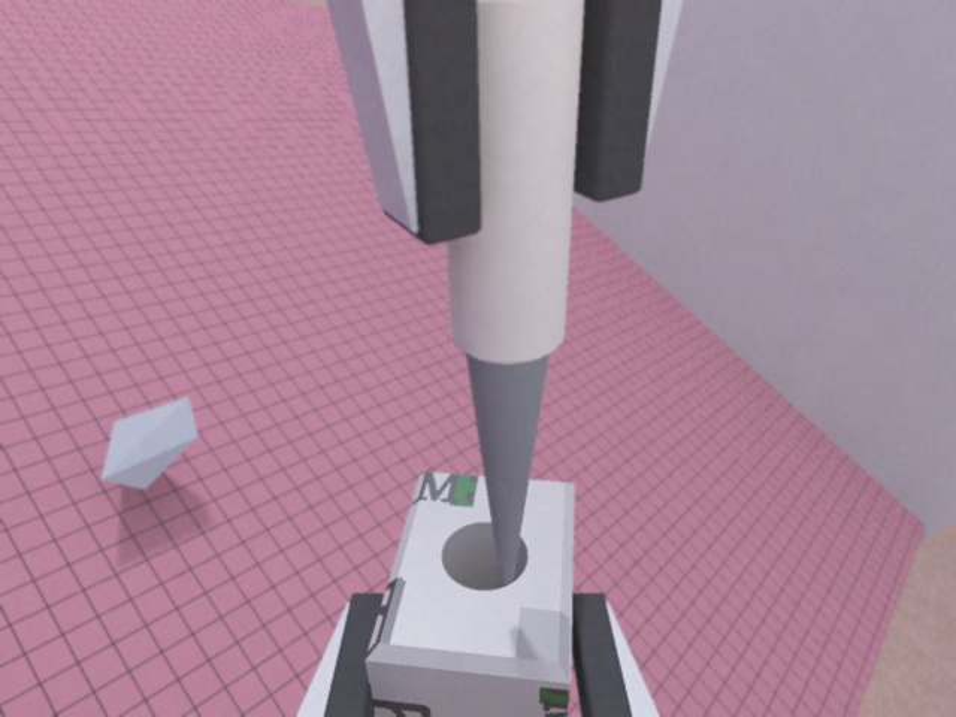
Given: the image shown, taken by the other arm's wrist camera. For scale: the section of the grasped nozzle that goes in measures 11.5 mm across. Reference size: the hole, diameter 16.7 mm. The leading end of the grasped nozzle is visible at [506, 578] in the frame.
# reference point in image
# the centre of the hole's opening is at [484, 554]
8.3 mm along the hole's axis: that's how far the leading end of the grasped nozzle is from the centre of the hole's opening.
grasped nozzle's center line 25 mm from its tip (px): [507, 468]
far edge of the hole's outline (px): [485, 521]
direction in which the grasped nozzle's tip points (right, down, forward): [0.02, 0.84, 0.55]
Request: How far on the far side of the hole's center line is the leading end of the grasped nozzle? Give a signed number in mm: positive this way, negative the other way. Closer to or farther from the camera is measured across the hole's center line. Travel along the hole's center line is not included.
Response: -12.1
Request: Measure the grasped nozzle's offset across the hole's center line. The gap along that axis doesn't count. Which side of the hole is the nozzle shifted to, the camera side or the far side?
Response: The camera side, 12.1 mm.
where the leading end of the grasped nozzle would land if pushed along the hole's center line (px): [506, 608]
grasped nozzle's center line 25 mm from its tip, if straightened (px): [507, 468]
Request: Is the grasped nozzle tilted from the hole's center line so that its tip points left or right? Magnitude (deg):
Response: 0°
